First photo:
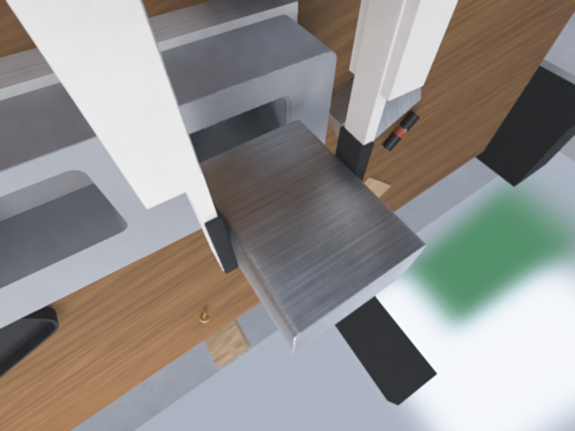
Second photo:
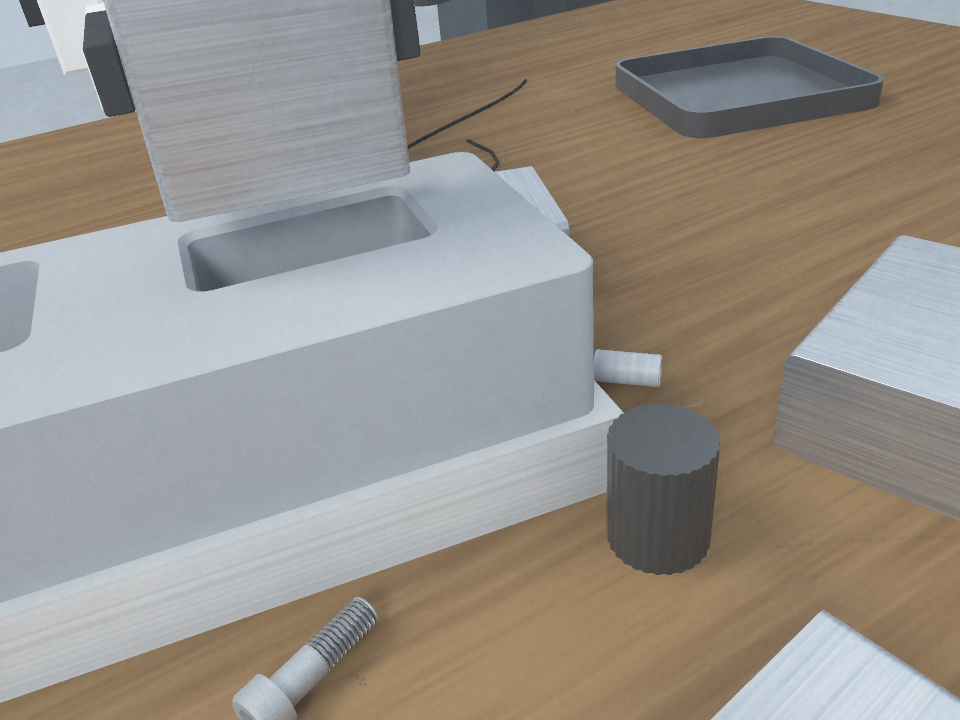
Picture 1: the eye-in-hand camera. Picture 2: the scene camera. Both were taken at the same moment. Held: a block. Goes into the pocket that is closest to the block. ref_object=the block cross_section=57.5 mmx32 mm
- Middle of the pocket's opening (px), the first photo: (239, 145)
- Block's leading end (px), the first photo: (251, 166)
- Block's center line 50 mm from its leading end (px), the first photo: (311, 242)
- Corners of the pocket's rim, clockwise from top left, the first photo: (174, 143), (288, 97), (288, 147), (193, 189)
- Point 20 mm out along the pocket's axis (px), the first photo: (258, 170)
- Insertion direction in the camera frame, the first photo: [-0.54, -0.71, 0.46]
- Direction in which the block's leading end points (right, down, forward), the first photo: [-0.55, -0.70, 0.45]
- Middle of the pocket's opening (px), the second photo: (305, 233)
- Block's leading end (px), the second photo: (284, 176)
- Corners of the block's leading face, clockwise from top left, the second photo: (160, 177), (378, 136), (413, 174), (169, 224)
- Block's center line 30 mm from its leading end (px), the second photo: (258, 50)
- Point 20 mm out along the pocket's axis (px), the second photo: (289, 159)
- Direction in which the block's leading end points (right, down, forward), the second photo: [0.07, 0.83, 0.56]
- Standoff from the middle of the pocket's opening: 16.0 mm
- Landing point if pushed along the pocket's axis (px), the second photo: (297, 234)
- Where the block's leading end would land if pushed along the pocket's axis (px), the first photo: (235, 145)
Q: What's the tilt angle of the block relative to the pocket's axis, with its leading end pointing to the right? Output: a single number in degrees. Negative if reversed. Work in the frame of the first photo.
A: -1
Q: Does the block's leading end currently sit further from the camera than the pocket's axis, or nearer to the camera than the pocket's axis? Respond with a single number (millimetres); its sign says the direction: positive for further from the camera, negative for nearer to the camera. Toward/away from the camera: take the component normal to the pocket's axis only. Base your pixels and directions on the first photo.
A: -1.3
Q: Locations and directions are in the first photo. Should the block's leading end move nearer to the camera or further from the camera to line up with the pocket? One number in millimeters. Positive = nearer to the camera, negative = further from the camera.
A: -1.3
